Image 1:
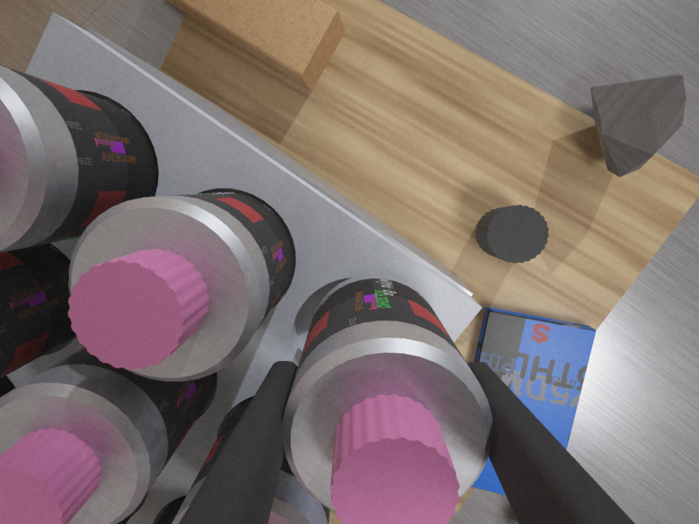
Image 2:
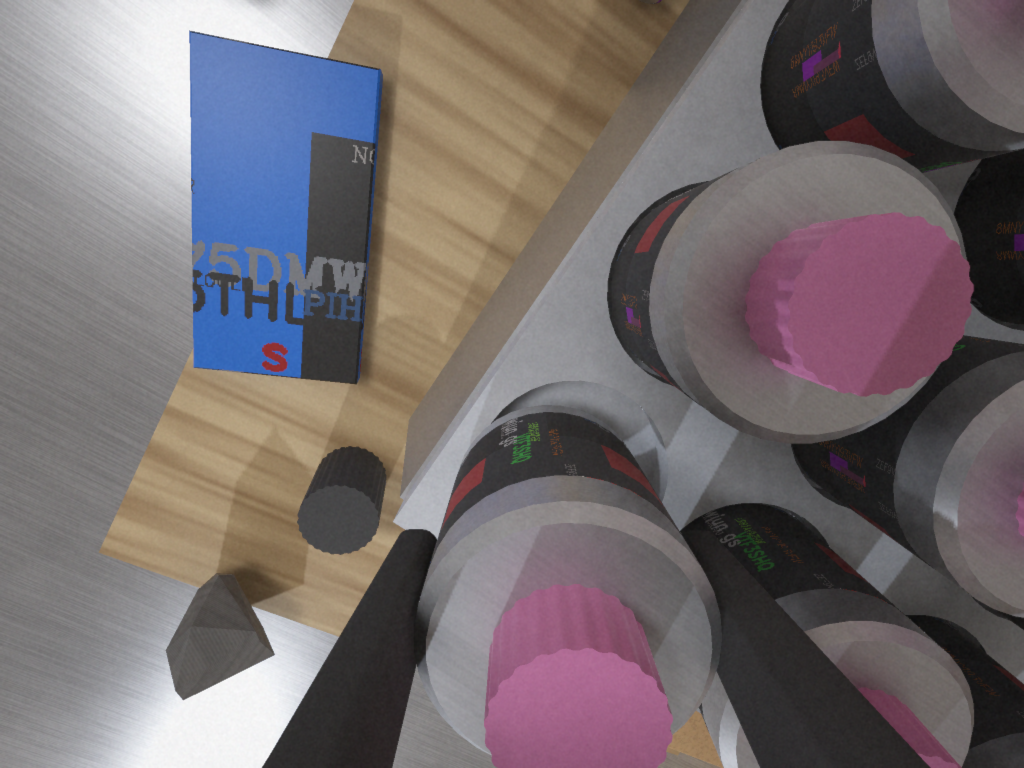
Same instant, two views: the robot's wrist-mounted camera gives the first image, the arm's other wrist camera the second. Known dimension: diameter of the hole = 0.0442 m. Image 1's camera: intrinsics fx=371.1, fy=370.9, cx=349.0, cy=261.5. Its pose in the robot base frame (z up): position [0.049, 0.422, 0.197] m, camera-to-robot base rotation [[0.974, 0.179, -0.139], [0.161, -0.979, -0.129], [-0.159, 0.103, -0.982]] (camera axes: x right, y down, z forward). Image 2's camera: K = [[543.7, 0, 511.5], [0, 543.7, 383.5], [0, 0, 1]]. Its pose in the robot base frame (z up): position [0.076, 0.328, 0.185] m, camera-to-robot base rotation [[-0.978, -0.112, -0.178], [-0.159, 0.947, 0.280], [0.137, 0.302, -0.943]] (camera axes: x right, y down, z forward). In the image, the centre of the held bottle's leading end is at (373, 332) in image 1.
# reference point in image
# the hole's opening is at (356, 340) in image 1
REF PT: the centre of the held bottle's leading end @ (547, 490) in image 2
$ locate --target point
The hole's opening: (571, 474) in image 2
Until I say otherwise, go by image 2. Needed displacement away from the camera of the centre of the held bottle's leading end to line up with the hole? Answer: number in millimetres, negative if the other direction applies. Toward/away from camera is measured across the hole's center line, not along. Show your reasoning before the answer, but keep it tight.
Image 2: leading end at (547, 490), hole at (571, 474)
Image 1: leading end at (373, 332), hole at (356, 340)
Let g be the gap along the axis, d the offset away from image 2's camera, and s the offset to the right in image 2
s ≈ -6.2 mm
In image 2 it looks 2.2 mm out along the axis: 0.38 g + 0.92 d + 0.06 s = 2.2
In image 1 it looks -2.5 mm out along the axis: 0.4 g - 0.9 d + 0.16 s = -2.5
Solving: g = 1.3 mm, d = 2.3 mm
Answer: -2.3
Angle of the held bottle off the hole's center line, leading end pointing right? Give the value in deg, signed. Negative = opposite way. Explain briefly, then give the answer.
Leading end at (547, 490)
50 mm back along its center line: (565, 634)
If it were straight, that would be at (565, 634)
The difference has a component of 0.0 px left
At about 7.21 px/mm, that's 0.0 / 7.21 = 0.0 mm
Its rear end leans asin(0.0 / 50) = 0° that way
Answer: 0
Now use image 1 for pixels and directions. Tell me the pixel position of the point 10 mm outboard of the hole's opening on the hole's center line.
(356, 353)
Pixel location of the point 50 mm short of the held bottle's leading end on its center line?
(386, 429)
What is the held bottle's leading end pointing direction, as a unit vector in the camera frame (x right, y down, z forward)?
[0.01, -0.21, 0.98]
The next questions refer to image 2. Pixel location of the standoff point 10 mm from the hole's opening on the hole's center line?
(576, 492)
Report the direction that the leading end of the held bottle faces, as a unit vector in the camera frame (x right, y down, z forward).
[0.01, -0.21, 0.98]
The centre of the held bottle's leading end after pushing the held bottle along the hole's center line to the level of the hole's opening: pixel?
(546, 488)
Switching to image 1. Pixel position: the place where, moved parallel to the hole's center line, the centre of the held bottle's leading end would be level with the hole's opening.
(373, 331)
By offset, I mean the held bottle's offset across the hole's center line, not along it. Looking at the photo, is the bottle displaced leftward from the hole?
No
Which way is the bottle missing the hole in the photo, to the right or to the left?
It's missing it to the right.
